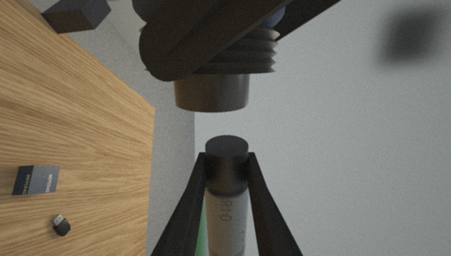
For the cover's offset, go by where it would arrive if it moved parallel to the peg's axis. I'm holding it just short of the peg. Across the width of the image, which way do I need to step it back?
To the right.

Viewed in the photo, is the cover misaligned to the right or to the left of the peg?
Left

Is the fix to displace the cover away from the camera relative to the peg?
Yes

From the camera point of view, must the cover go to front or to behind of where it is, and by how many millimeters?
To behind, 2.0 mm

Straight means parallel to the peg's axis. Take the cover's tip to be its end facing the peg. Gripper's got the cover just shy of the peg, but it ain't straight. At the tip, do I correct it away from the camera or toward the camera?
Away

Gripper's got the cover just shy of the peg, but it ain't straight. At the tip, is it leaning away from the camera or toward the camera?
Toward
